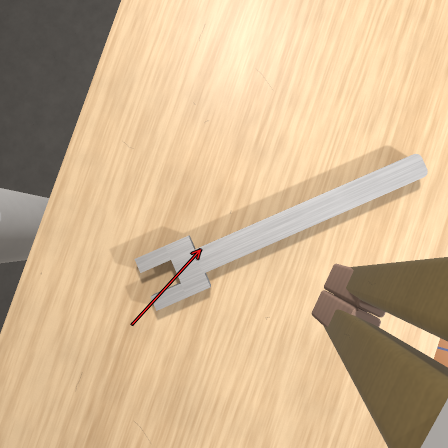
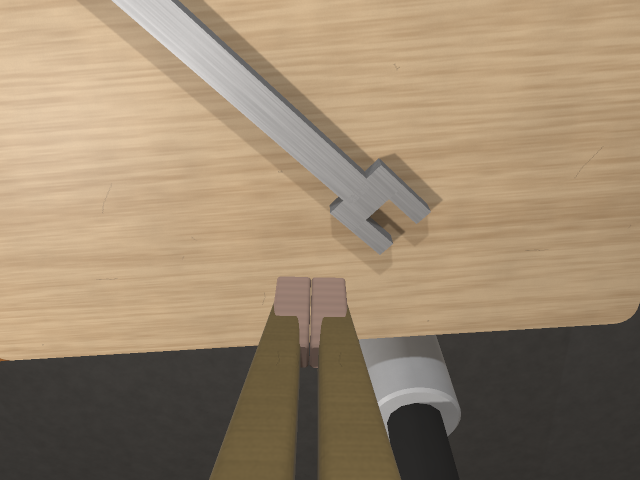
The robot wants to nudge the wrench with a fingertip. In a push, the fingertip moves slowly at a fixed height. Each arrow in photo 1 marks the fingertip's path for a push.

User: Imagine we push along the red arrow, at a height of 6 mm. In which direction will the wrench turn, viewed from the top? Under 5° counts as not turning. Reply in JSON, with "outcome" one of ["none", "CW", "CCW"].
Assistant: {"outcome": "CW"}
